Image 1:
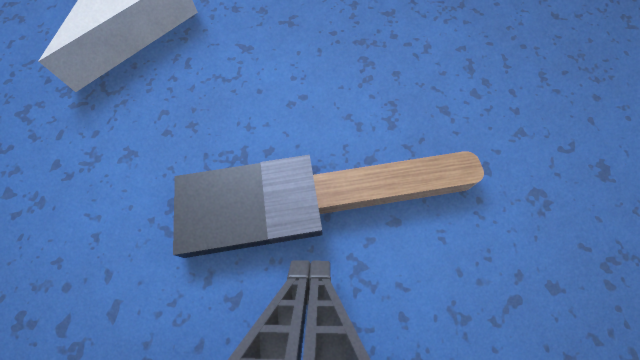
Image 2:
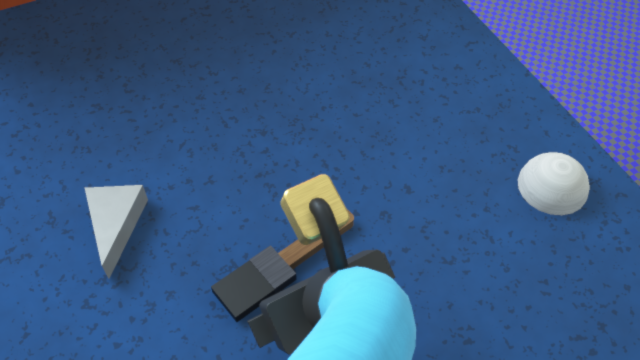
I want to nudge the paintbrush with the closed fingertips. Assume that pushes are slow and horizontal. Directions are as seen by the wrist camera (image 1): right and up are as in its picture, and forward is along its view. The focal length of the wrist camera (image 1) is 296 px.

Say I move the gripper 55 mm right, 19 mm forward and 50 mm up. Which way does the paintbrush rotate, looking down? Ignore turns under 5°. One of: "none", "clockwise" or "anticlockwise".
anticlockwise

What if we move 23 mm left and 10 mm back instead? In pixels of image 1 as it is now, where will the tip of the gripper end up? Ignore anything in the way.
(256, 280)

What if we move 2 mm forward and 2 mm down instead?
(310, 276)

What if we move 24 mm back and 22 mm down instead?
(308, 350)
